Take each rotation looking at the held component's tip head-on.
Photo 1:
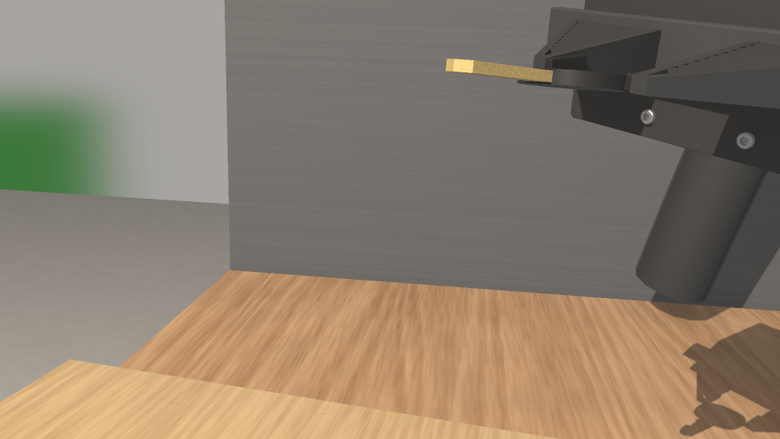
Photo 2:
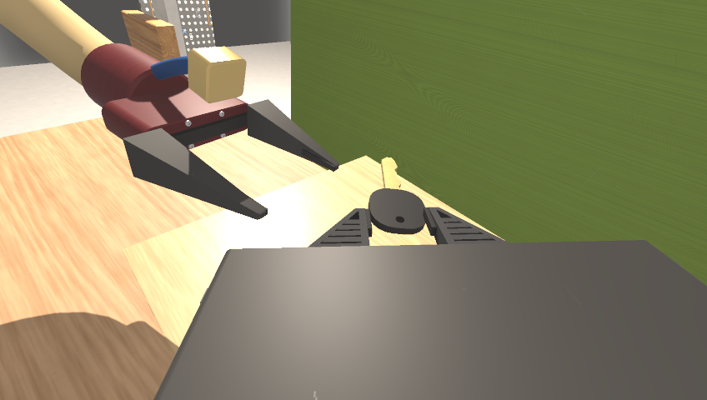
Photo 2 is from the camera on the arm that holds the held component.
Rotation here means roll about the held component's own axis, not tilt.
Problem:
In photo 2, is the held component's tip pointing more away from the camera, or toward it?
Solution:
Away

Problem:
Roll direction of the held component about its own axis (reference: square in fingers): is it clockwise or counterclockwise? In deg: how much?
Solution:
Counterclockwise, 8°
